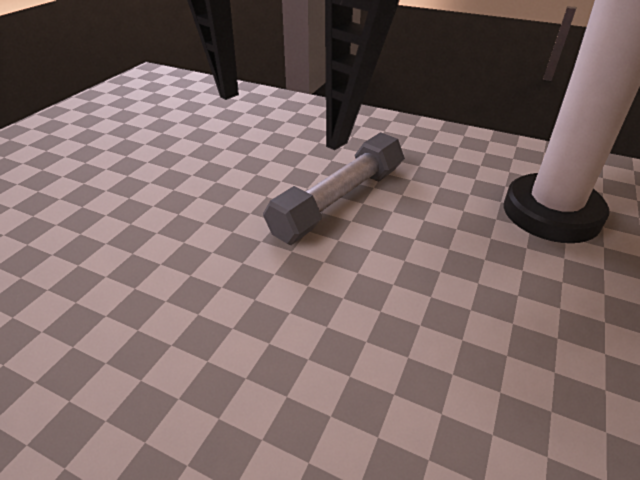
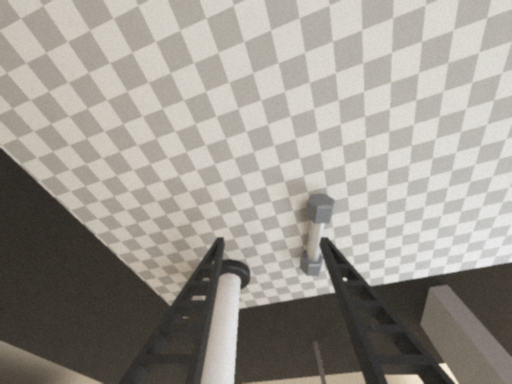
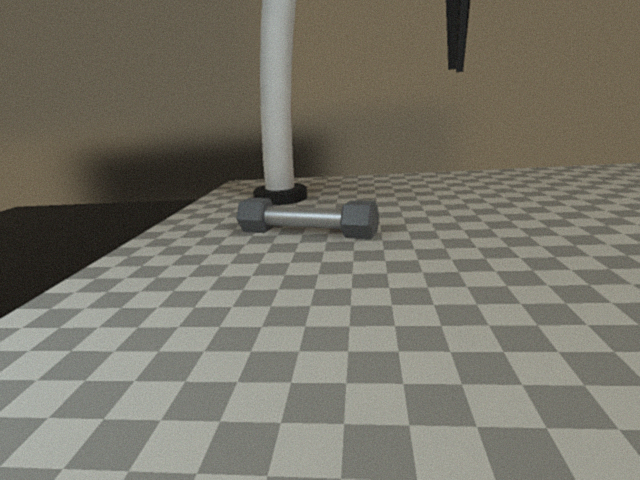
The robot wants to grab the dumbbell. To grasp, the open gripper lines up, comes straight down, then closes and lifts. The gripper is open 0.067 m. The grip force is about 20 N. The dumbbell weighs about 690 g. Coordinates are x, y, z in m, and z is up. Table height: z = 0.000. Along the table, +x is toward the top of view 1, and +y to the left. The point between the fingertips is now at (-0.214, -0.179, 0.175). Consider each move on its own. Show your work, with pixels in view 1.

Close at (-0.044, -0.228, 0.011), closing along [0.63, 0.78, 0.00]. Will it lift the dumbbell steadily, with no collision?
Open fingertips: (323, 184) and (378, 209)
Their height above the table: 0.011 m
Way in: clear.
The fingers overlap it by 0.021 m from their tips.
Width at the pads: 0.023 m
Once gripped, the pads press on it head-on.
Weight: about 690 g
Center of mass: (339, 183), 0.002 m horizontally from the middle of where it's gripped
The pads can hold that.
Answer: Yes.

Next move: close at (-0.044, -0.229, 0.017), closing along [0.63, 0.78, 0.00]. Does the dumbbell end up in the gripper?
Open fingertips: (324, 179) and (379, 204)
Their height above the table: 0.017 m
Way in: clear.
The fingers overlap it by 0.015 m from their tips.
Width at the pads: 0.023 m
Once gripped, the pads press on it head-on.
Weight: about 690 g
Center of mass: (339, 183), 0.001 m horizontally from the middle of where it's gripped
The pads can hold that.
Answer: Yes
